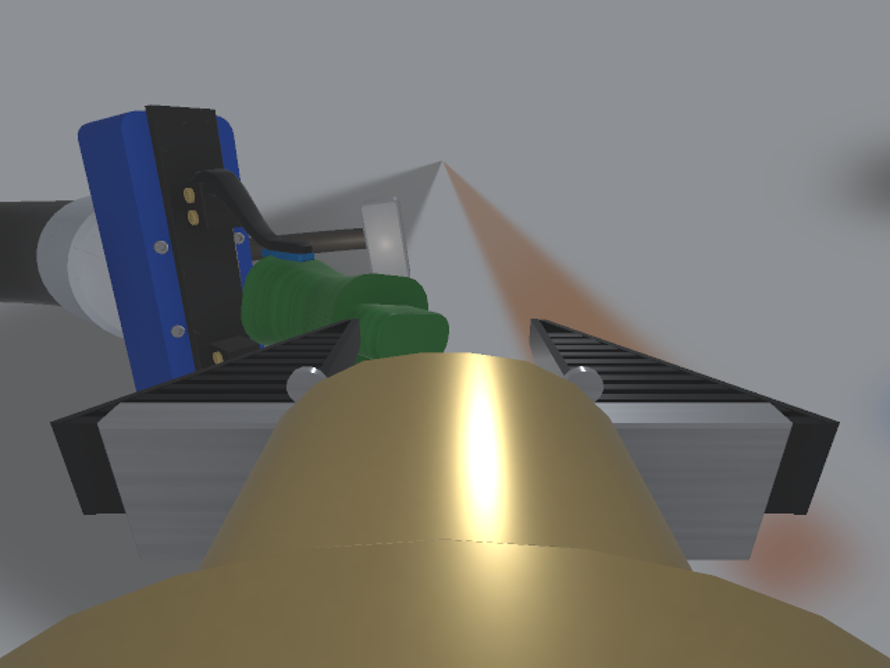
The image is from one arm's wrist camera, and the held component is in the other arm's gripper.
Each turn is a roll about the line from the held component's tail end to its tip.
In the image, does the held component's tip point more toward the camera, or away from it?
Toward

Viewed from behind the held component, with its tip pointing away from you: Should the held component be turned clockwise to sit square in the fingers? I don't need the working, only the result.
Yes

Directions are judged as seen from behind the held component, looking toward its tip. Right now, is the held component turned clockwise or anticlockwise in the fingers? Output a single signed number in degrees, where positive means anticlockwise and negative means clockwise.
14
